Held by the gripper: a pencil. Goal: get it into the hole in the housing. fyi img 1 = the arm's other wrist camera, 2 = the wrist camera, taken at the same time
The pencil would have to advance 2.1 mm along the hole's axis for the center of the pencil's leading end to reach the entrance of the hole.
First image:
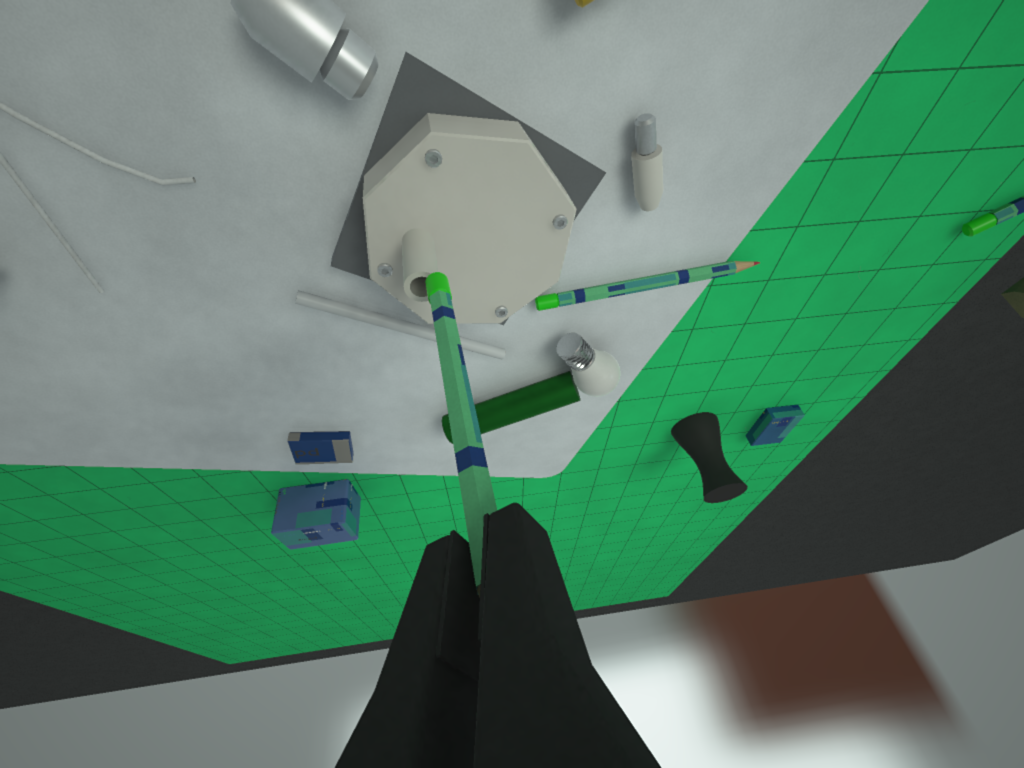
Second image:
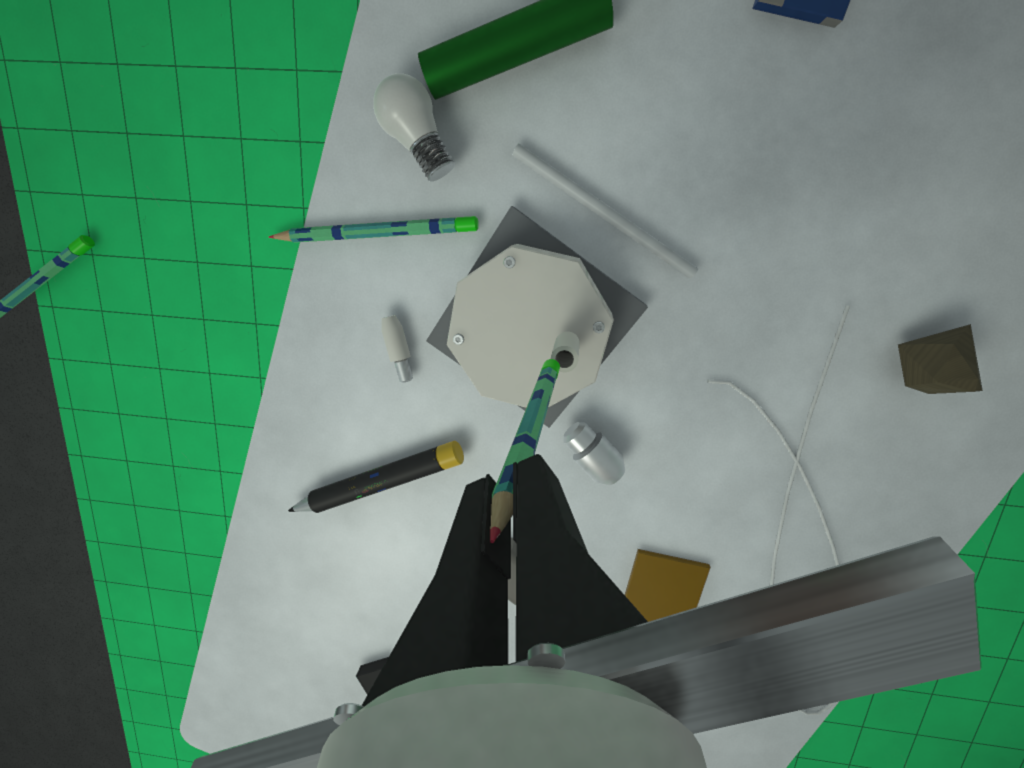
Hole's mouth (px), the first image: (422, 287)
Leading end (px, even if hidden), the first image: (436, 280)
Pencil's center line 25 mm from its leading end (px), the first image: (444, 323)
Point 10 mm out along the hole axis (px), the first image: (423, 303)
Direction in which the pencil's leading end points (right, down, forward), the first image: [-0.21, -0.69, 0.69]
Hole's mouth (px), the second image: (564, 359)
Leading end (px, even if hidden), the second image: (551, 366)
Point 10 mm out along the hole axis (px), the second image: (563, 365)
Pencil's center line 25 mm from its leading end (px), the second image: (545, 385)
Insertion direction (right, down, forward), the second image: [0.15, -0.32, 0.93]
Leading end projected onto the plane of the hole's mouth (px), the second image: (551, 365)
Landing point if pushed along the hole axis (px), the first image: (436, 277)
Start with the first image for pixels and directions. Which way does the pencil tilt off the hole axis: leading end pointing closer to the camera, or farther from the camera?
Farther
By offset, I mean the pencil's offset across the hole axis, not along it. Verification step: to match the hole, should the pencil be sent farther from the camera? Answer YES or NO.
YES
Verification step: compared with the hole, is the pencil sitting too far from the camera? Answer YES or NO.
NO
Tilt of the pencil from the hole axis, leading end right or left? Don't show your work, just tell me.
Left
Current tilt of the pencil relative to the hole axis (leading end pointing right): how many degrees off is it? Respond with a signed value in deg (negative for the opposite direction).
-2
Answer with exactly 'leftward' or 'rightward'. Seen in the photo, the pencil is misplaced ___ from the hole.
rightward
